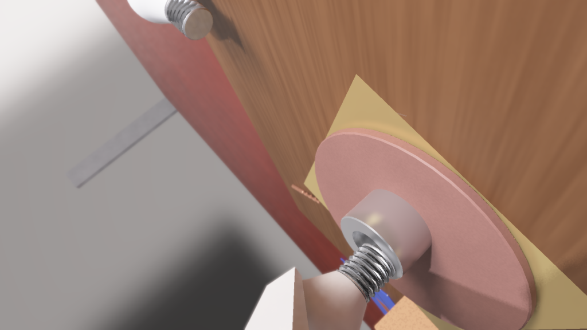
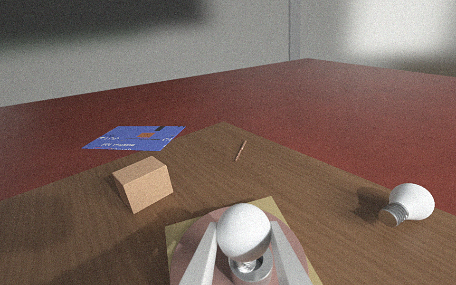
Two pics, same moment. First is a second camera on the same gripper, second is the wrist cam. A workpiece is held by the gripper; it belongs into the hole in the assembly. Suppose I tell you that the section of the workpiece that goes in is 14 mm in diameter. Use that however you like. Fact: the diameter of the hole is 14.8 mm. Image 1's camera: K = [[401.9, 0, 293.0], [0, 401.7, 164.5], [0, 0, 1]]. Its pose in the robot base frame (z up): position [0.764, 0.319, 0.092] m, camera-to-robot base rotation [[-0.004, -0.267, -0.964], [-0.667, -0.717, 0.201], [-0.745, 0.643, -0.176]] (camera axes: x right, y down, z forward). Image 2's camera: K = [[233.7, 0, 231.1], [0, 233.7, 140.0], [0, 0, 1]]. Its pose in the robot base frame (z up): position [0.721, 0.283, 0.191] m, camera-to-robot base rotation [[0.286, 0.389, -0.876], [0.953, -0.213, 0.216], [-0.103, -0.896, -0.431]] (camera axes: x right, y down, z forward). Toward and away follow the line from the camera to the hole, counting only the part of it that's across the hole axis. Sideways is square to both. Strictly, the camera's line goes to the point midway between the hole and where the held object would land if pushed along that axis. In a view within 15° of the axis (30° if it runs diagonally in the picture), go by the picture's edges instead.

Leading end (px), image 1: (379, 258)
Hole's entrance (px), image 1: (369, 248)
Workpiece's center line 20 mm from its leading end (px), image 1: (336, 302)
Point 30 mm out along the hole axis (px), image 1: (302, 314)
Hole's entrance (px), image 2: (250, 257)
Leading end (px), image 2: (244, 261)
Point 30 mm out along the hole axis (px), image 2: (251, 228)
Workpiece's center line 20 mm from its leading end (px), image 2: (243, 243)
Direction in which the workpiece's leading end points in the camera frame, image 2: [0.04, 0.80, 0.60]
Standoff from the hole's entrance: 0.0 cm
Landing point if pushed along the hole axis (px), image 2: (244, 261)
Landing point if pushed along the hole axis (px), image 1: (379, 258)
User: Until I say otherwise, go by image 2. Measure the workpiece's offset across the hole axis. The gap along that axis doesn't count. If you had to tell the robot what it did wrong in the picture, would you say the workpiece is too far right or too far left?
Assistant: I'd say it's too far left.
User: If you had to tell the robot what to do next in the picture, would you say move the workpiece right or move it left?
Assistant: I'd say move it right.
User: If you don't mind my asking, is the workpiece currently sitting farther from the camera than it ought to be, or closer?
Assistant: closer
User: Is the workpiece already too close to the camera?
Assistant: Yes
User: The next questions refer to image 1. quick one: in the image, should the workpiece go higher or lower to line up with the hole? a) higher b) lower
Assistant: a
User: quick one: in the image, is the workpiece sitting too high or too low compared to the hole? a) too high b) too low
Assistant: b
